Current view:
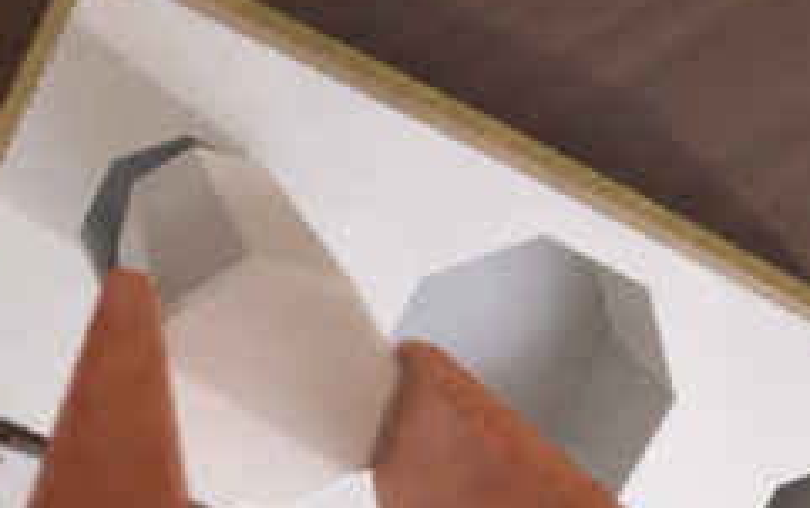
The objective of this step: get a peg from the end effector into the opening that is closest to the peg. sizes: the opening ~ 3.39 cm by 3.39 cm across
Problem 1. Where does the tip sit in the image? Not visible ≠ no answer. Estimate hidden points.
(206, 233)

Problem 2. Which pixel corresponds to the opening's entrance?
(181, 236)

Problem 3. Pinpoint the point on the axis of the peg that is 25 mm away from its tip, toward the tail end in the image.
(218, 263)

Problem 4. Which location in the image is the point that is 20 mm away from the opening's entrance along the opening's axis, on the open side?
(185, 266)

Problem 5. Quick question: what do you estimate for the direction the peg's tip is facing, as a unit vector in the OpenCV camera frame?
[-0.04, -0.19, 0.98]

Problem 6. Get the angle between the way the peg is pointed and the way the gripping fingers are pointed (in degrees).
5°

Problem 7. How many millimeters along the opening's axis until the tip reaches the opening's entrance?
Unclear from nearly end-on: roughly 0 to 11 mm. A side view would help.

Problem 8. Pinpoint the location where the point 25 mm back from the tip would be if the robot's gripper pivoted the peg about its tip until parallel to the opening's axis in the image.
(213, 271)

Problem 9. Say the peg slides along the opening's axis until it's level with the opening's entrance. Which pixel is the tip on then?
(206, 232)

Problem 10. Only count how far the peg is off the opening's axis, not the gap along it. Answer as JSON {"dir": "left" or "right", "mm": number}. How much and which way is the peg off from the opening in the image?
{"dir": "right", "mm": 4}

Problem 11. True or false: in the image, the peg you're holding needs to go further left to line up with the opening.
True

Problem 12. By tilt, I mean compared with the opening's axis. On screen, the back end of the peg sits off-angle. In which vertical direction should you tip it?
Down

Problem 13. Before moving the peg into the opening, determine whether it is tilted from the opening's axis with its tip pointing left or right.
Left

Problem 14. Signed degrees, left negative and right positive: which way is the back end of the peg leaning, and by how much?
+2°
